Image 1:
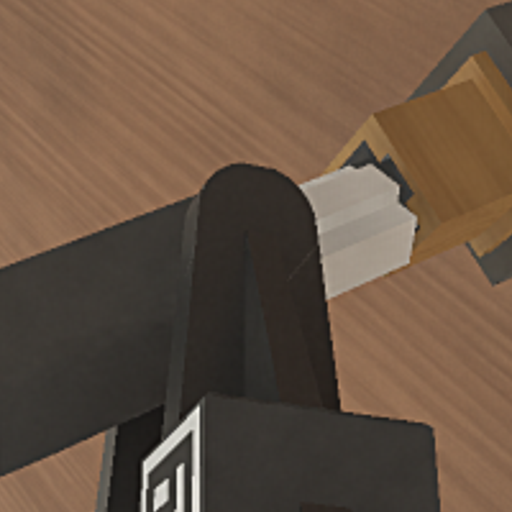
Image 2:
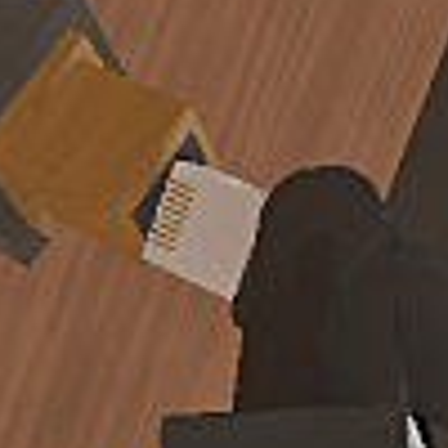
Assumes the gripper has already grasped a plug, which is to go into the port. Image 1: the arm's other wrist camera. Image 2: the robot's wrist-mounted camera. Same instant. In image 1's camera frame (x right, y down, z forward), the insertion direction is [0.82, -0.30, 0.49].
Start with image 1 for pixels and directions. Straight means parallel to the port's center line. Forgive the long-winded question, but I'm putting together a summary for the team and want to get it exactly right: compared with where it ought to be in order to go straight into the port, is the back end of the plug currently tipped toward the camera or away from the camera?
Away
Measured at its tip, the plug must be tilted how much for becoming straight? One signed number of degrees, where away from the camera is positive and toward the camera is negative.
+2°
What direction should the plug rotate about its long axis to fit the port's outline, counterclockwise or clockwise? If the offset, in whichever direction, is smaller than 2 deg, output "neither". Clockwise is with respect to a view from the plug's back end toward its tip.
clockwise
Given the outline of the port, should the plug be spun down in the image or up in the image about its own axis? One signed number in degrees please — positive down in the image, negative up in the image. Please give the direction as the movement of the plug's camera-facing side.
28
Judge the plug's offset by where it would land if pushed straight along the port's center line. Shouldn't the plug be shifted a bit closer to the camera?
No
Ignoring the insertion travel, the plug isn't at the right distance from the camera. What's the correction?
Move it farther from the camera.
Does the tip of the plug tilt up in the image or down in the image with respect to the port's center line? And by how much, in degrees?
0 deg
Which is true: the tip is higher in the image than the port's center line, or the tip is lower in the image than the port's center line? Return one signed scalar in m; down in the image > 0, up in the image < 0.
0.0017
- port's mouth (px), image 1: (377, 198)
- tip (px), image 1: (380, 212)
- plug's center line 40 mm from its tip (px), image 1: (78, 338)
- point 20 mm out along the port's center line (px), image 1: (241, 252)
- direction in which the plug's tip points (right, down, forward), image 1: [0.83, -0.32, 0.45]
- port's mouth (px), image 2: (171, 188)
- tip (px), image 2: (173, 210)
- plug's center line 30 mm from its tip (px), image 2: (397, 311)
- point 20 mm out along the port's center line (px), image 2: (316, 256)
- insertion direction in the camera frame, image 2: [-0.83, -0.38, 0.41]
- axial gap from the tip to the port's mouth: 0.0014 m
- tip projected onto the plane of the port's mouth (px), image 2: (163, 206)
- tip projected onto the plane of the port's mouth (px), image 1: (389, 209)
